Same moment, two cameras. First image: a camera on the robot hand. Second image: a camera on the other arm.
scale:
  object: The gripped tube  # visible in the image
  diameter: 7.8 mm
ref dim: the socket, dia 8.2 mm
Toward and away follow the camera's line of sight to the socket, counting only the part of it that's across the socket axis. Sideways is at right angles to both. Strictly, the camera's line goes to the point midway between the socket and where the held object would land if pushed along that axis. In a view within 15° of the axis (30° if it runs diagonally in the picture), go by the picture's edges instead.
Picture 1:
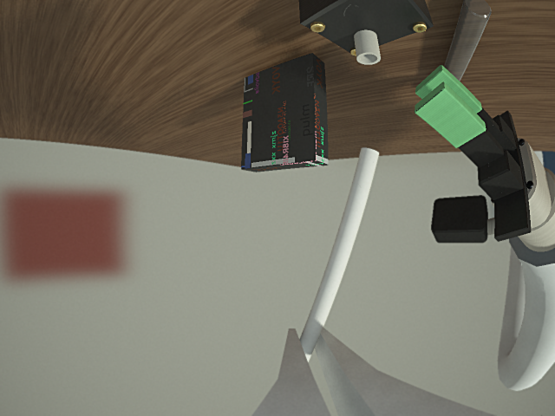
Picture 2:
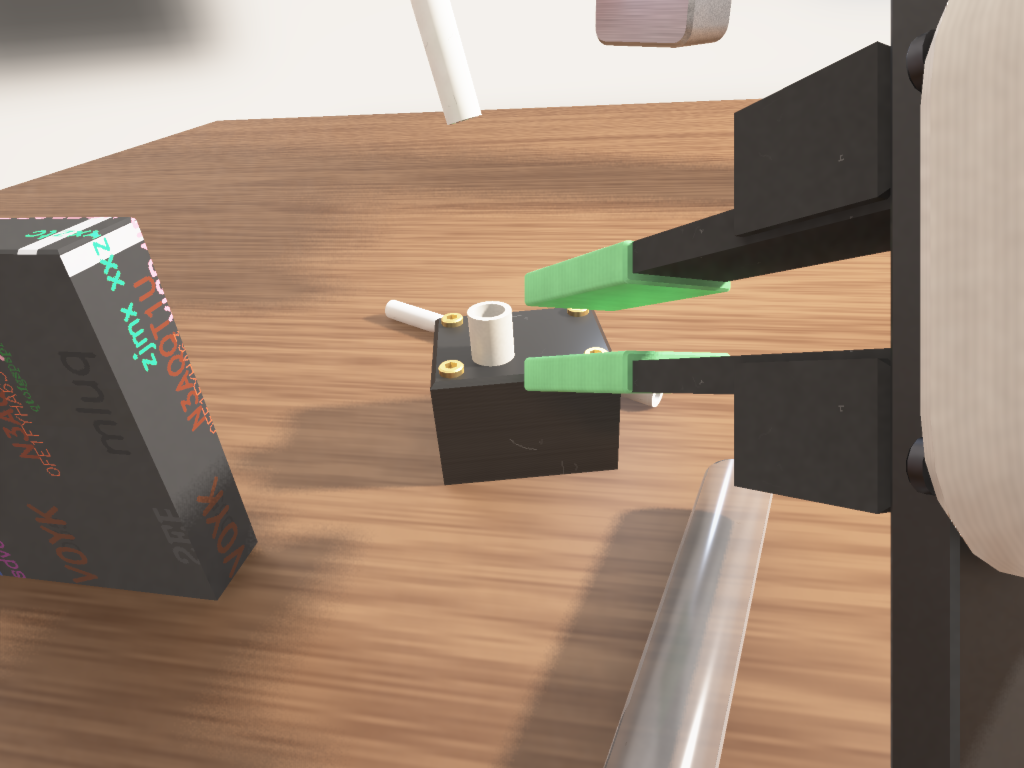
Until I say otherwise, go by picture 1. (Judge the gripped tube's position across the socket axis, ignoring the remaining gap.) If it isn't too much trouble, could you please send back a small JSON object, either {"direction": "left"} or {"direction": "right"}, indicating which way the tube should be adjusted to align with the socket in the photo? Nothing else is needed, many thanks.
{"direction": "right"}
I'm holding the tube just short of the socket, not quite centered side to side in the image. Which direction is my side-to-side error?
Leftward.
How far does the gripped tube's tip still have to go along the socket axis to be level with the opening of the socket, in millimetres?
45.0 mm
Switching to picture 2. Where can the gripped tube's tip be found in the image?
[464, 120]
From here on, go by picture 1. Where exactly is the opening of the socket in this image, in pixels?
[368, 58]
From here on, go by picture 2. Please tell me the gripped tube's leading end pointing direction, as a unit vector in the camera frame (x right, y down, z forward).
[0.28, 0.89, 0.36]
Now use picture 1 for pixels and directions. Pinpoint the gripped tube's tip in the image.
[370, 151]
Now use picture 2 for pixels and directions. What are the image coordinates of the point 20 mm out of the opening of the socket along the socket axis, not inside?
[482, 233]
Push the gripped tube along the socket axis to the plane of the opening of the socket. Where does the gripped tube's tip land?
[481, 306]
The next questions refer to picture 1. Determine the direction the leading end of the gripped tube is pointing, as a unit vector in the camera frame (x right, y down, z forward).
[0.28, -0.96, -0.07]
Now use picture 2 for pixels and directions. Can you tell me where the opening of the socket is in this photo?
[489, 310]
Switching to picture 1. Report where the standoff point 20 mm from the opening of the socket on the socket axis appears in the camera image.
[373, 96]
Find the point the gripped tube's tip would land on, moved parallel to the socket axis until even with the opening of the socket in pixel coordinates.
[362, 57]
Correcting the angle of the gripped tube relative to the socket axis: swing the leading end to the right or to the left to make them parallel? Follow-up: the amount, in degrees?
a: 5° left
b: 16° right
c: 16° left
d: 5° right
c
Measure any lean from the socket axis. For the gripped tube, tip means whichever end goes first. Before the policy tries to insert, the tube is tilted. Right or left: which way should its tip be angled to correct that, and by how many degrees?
Left, 16 degrees
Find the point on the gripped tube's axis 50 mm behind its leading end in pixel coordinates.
[335, 267]
